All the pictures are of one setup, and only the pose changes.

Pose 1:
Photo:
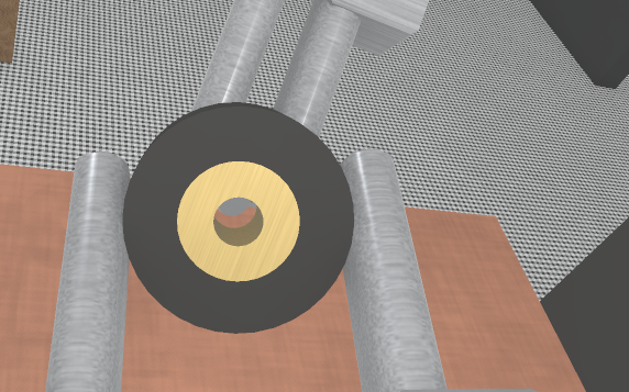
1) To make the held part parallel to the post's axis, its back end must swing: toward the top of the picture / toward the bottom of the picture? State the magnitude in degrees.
0°
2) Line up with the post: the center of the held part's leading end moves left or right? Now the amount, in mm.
0.0 mm

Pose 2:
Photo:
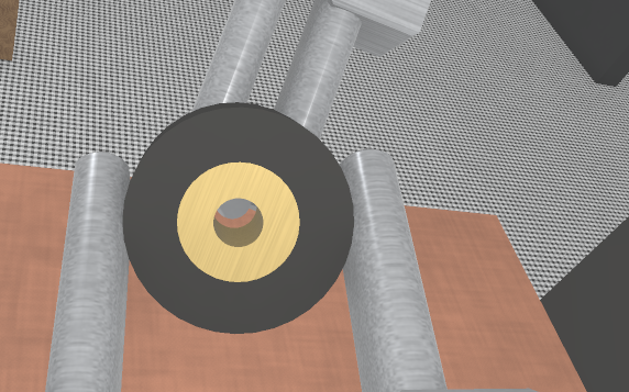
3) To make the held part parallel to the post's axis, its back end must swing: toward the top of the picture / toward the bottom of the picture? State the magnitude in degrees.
0°
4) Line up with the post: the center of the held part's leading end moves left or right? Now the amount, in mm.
0.0 mm

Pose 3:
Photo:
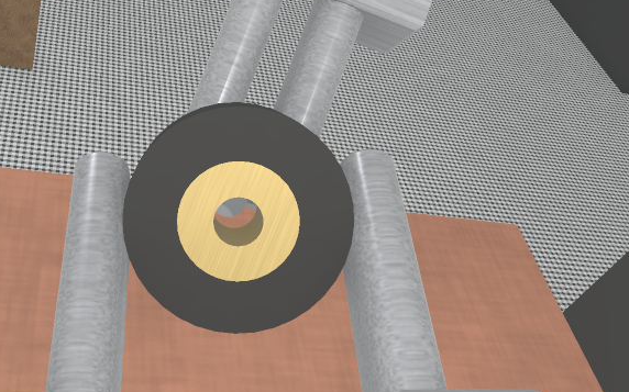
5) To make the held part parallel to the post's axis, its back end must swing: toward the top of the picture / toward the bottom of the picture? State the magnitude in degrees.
up, 1°
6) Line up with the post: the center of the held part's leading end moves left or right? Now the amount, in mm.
left, 1.0 mm

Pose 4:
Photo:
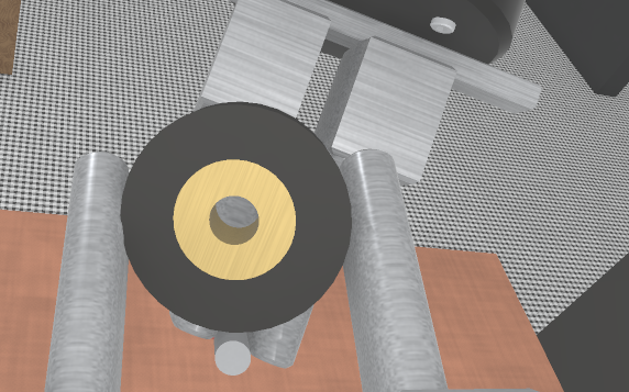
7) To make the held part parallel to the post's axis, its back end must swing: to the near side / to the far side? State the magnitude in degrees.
far side, 2°
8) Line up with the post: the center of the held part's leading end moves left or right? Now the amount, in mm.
left, 6.1 mm

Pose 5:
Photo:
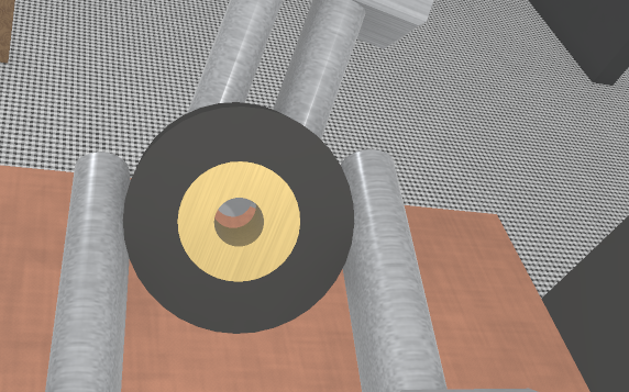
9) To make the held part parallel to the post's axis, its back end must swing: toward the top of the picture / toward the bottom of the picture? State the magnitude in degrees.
0°
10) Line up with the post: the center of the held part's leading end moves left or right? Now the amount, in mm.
0.0 mm
